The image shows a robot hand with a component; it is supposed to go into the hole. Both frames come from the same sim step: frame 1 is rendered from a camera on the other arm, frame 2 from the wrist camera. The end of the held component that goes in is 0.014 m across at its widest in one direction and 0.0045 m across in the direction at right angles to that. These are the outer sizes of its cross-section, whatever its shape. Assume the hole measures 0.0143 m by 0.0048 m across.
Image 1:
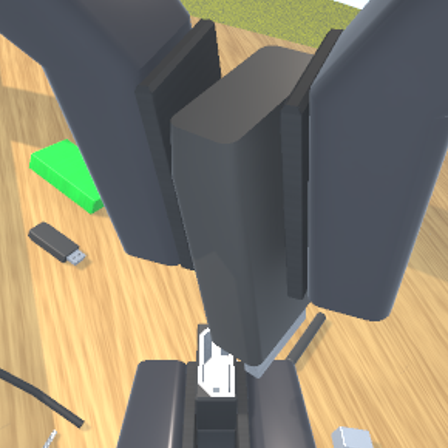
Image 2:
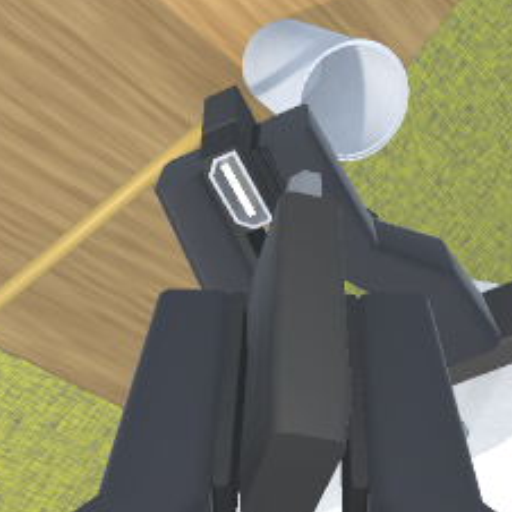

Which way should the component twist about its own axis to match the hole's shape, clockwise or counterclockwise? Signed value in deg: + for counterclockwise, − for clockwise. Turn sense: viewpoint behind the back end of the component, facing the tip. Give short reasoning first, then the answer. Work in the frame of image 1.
Across its tip, its midline runs from (261, 335) to (283, 348)
Matched to the hole, that would run from (258, 342) to (285, 340)
So it's rolled about 39° clockwise
Answer: +39
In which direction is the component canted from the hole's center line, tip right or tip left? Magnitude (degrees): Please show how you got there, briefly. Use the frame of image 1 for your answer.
Tip at (272, 341)
30 mm back along its center line: (261, 214)
If it were straight, that would be at (288, 199)
The difference has a component of 27.3 px left
At about 7.84 px/mm, that's 27.3 / 7.84 = 3.5 mm
Its back end leans asin(3.5 / 30) = 7° that way, so its tip points right
Answer: 7 deg right
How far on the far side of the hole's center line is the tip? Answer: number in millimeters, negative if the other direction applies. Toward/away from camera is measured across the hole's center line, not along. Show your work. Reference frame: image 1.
Image 1: tip at (272, 341), hole at (216, 358)
Image 2: tip at (295, 202), hole at (238, 193)
Let g be the gap along the axis, d the offset away from image 1's camera, and s the offset to the right in image 1
s ≈ 9.5 mm
In image 1 it looks 2.7 mm out along the axis: 0.58 g + 0.81 d - 0.07 s = 2.7
In image 2 it looks 1.6 mm out along the axis: 0.53 g - 0.79 d - 0.3 s = 1.6
Solving: g = 7.1 mm, d = -0.9 mm
Answer: -0.9
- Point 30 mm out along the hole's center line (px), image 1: (216, 231)
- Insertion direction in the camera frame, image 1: [0.00, 0.74, 0.67]
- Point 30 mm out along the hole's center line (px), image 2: (238, 309)
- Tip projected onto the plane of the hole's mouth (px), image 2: (292, 180)
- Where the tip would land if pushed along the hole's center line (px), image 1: (269, 366)
